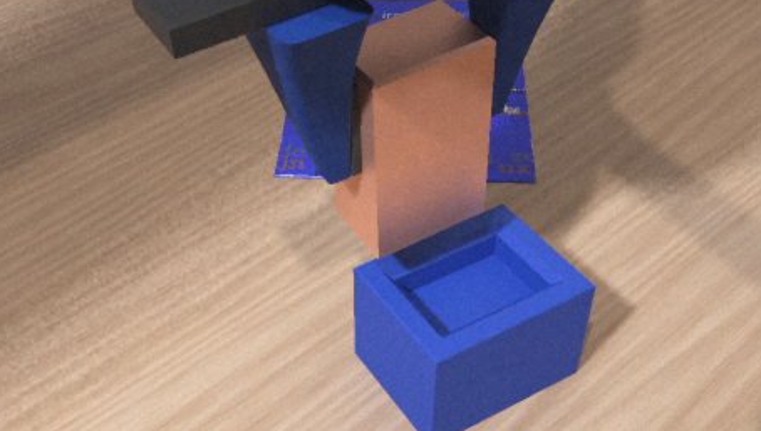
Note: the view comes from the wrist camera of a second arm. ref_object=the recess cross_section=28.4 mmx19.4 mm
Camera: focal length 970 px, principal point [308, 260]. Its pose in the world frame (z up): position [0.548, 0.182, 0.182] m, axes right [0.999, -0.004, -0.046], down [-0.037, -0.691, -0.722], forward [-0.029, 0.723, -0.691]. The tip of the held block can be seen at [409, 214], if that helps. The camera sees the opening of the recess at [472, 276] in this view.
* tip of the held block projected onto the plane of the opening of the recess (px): [408, 250]
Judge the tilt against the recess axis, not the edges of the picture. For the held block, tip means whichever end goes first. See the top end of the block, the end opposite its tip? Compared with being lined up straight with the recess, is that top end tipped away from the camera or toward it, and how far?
Toward the camera, 2 degrees.
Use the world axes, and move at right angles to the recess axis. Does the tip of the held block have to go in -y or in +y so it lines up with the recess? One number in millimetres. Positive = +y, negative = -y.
-8.9
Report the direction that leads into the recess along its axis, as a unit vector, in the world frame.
[0.00, 0.00, -1.00]
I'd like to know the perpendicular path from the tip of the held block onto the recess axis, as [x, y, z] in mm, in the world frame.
[13.5, -8.9, 0.0]
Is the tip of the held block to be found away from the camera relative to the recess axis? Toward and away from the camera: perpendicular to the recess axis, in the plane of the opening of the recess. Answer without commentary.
yes
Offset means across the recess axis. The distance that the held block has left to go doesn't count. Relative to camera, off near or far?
Far
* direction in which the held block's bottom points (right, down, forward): [0.08, 0.70, 0.71]
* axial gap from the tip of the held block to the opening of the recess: 11.0 mm
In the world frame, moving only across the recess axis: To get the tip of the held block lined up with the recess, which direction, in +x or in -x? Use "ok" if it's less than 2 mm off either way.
+x
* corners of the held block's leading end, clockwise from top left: [342, 215], [436, 173], [477, 213], [380, 258]
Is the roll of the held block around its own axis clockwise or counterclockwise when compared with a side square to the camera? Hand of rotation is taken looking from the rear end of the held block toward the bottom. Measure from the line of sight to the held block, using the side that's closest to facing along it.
counterclockwise
